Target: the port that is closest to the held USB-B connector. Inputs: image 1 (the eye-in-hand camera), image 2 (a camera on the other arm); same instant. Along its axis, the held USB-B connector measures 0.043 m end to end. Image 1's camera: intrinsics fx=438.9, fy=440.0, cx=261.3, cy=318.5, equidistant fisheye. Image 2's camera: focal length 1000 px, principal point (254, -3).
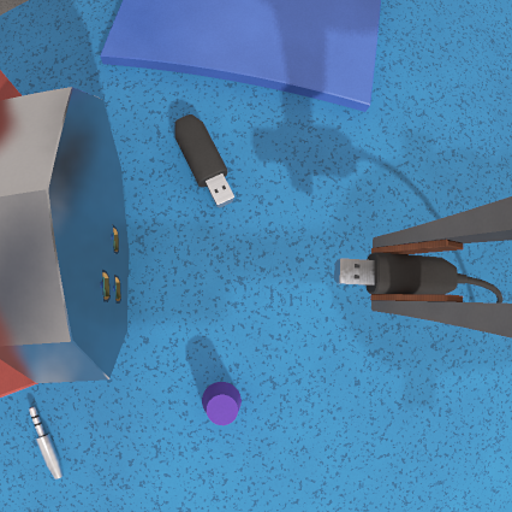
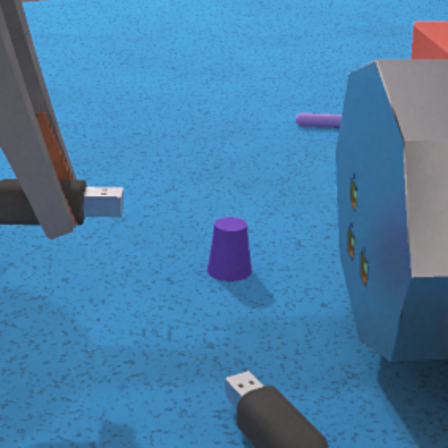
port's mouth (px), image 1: (106, 286)
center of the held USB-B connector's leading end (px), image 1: (337, 271)
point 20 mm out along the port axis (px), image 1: (167, 281)
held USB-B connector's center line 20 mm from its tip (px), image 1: (393, 274)
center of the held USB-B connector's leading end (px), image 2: (122, 203)
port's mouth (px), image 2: (353, 195)
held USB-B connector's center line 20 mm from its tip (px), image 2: (58, 202)
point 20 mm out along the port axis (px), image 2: (293, 196)
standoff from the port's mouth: 75.0 mm
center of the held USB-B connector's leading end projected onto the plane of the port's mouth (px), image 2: (353, 197)
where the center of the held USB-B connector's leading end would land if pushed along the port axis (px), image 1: (106, 286)

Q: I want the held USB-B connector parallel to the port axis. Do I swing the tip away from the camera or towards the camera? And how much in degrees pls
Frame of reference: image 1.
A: 1 degree towards

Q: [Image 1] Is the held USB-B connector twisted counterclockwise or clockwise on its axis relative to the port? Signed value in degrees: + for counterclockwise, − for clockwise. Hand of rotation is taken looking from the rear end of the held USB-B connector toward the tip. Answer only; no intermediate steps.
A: 2

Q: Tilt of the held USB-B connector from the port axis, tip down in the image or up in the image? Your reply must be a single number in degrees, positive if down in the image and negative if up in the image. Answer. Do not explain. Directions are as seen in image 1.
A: -5

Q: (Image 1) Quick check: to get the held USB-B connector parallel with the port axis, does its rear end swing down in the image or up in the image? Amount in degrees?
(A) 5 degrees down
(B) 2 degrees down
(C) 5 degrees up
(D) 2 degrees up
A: C

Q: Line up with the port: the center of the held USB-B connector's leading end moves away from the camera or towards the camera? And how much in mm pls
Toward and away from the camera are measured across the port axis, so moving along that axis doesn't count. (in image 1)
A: 0.7 mm towards

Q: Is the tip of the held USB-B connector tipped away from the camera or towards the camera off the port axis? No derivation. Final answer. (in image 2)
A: towards
